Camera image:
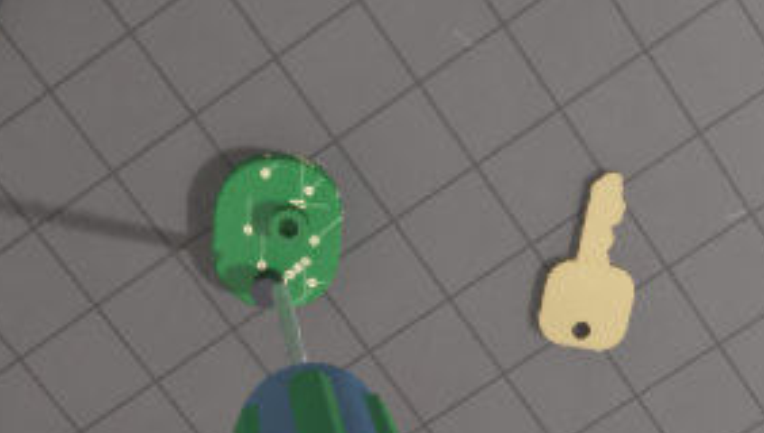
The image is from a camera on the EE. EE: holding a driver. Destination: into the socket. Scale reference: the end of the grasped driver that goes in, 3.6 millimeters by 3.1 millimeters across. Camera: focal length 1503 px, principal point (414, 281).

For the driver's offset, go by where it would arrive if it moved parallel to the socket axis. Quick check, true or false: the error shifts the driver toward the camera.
False

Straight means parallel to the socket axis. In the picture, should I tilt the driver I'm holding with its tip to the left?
No

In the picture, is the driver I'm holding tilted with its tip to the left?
Yes

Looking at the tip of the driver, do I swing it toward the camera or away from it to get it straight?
Toward

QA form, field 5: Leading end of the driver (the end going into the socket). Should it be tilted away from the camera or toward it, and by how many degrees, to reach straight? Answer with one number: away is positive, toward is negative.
-5°

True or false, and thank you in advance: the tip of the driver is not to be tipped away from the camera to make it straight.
True
